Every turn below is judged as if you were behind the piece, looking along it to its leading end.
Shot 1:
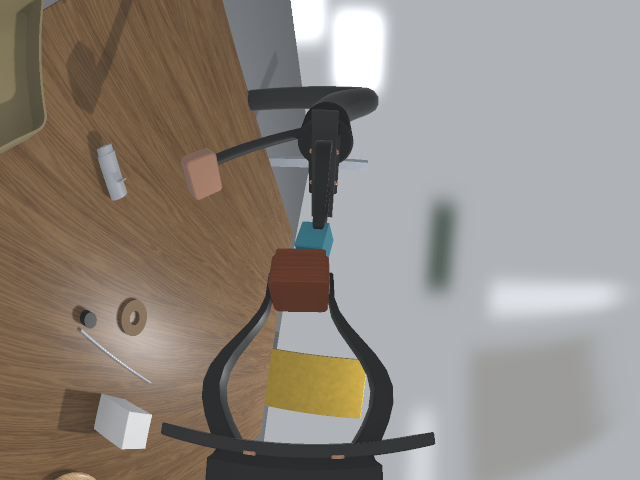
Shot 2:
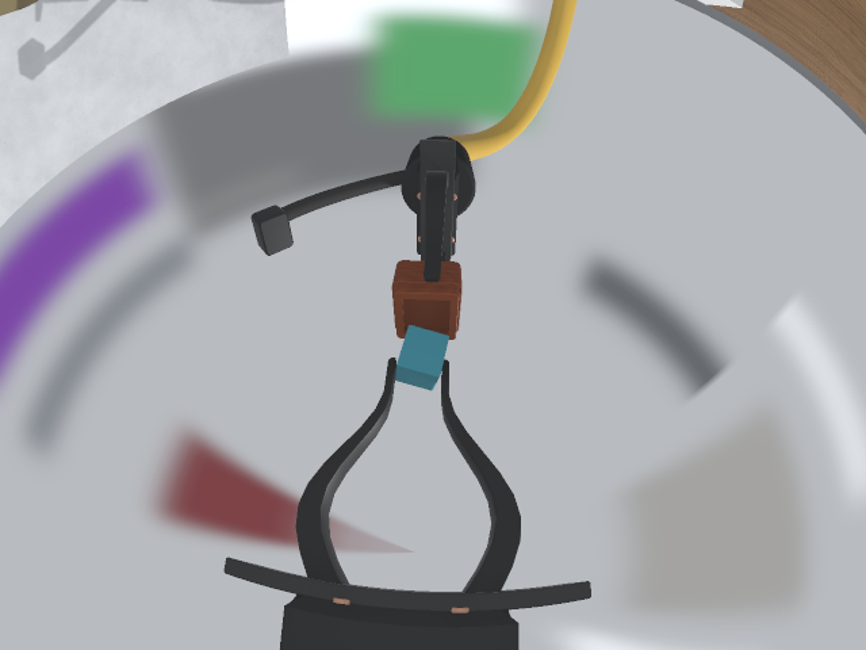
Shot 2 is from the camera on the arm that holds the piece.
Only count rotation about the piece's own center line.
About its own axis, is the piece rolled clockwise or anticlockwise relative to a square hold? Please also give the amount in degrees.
10° clockwise
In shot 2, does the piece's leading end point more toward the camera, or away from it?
away
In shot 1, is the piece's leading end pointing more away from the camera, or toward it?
toward
